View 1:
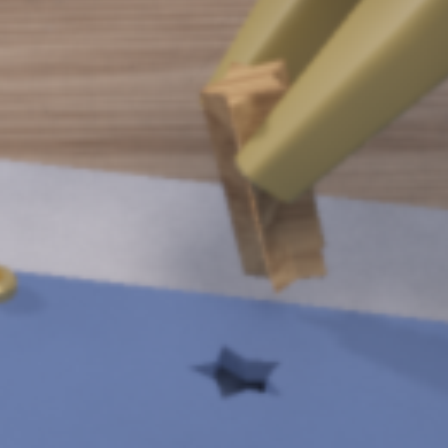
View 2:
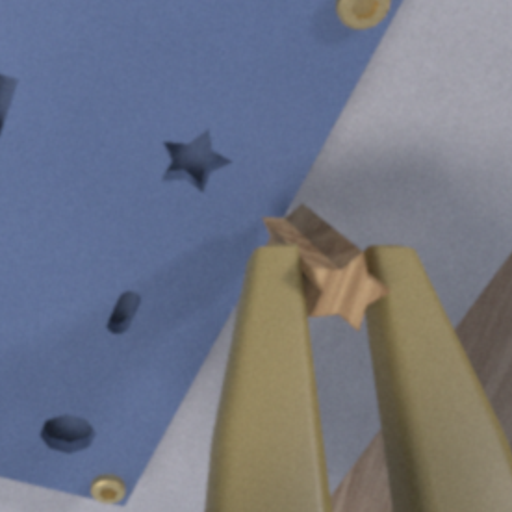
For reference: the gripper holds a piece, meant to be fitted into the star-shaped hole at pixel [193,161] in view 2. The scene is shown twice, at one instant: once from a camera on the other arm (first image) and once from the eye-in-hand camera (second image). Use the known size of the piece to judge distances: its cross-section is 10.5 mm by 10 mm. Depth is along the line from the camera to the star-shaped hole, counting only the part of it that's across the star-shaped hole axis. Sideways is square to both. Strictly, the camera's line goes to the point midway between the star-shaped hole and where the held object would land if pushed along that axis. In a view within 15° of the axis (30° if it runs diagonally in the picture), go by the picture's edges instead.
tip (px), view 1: (289, 268)
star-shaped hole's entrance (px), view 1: (238, 373)
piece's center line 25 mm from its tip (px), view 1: (249, 95)
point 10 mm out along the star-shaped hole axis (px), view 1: (252, 301)
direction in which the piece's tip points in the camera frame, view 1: [0.32, 0.76, 0.56]
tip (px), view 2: (289, 236)
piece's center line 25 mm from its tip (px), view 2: (342, 287)
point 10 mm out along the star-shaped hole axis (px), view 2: (201, 197)
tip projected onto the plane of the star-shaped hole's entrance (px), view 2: (283, 218)
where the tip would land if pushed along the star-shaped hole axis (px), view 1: (283, 300)
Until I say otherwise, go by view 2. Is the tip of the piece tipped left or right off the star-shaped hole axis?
left
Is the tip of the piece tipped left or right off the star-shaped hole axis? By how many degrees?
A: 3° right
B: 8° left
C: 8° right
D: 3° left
B
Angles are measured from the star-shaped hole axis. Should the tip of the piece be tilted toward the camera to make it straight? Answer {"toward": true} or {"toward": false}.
{"toward": true}
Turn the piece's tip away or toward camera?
toward
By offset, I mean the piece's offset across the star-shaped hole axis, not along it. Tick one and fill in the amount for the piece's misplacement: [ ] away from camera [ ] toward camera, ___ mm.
Away from camera, 14.6 mm
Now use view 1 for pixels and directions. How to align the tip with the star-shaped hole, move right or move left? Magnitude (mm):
left, 3.5 mm
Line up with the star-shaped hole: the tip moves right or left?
left
